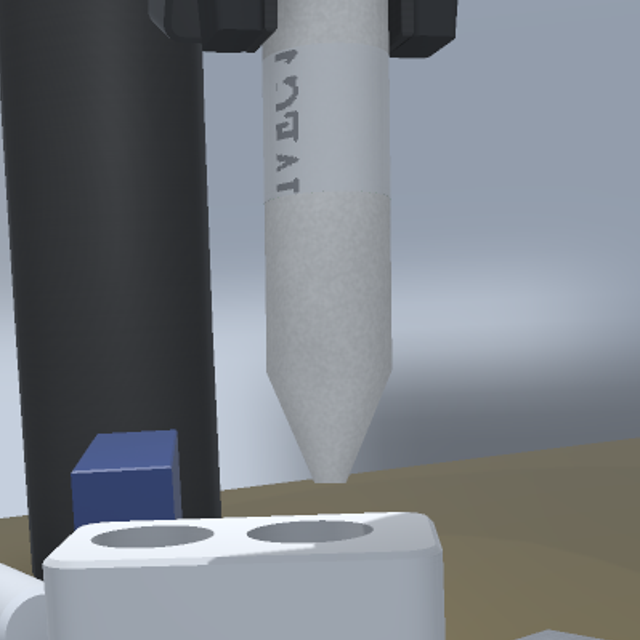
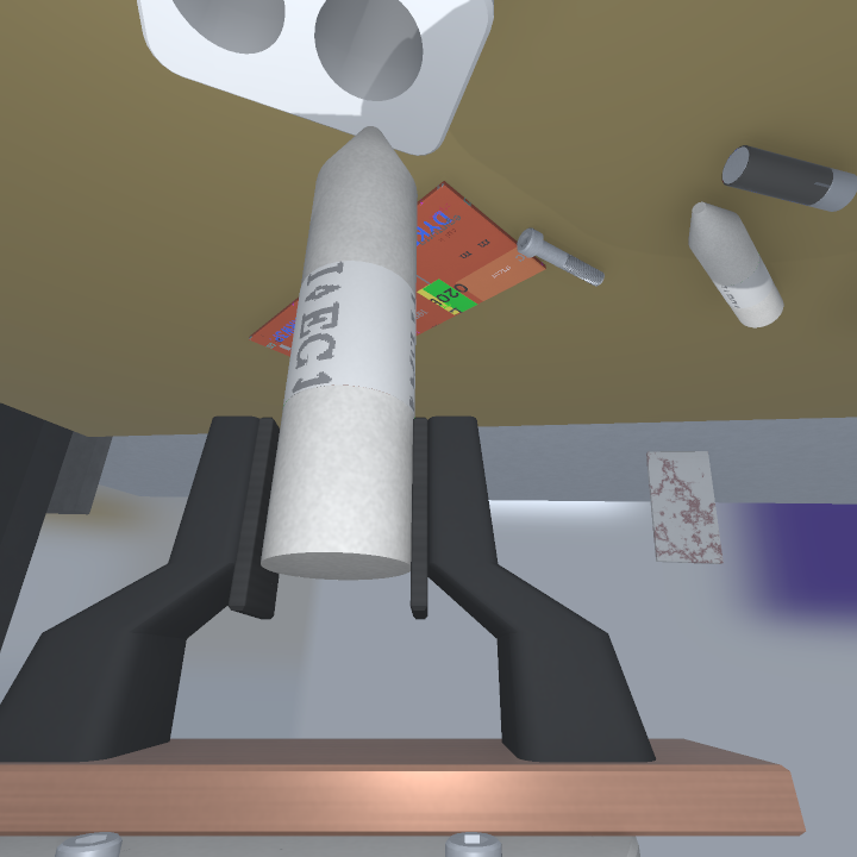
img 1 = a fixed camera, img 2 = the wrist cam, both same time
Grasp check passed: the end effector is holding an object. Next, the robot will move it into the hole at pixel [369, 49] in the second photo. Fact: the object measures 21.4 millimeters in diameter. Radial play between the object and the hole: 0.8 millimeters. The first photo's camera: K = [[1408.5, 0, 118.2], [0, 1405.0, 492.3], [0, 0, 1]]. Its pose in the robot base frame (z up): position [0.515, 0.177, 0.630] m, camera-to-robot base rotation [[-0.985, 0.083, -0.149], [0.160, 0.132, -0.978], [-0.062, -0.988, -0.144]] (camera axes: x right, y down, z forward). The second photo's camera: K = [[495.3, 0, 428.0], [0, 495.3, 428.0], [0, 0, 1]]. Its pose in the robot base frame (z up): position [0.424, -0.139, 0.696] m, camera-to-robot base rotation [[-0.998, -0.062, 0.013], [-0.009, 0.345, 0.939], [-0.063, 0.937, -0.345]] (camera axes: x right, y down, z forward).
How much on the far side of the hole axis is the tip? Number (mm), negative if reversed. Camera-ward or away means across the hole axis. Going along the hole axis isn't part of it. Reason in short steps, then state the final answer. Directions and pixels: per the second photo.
The second photo: tip at (371, 137), hole at (369, 49)
The first photo: tip at (330, 482), hole at (309, 531)
Let g be the gap along the axis, d the offset away from the second photo's camera, and s the offset to the right in the second photo
s ≈ 3.3 mm
In the second photo it looks 15.7 mm out along the axis: 0.55 g + 0.83 d - 0.02 s = 15.7
In the first photo it looks 8.3 mm out along the axis: 0.98 g - 0.18 d + 0.01 s = 8.3
Solving: g = 10.6 mm, d = 12.0 mm
Final answer: 12.0

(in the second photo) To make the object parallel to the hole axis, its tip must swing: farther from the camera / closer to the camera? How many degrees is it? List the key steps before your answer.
If it were straight, the object would be seen about 40° from end-on
It's seen about 34° from end-on
Its tail end leans 40 - 34 = 6° closer to the camera, so its tip points farther from the camera
Final answer: closer, 6 degrees
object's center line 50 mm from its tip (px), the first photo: (326, 192)
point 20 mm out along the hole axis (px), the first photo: (304, 422)
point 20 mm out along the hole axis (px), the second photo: (358, 116)
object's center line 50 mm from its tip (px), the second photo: (358, 310)
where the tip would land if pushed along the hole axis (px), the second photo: (376, 104)
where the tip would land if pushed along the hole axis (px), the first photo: (332, 542)

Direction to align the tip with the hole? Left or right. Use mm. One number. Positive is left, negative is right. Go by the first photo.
4.0

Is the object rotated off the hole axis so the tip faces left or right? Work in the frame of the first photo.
left
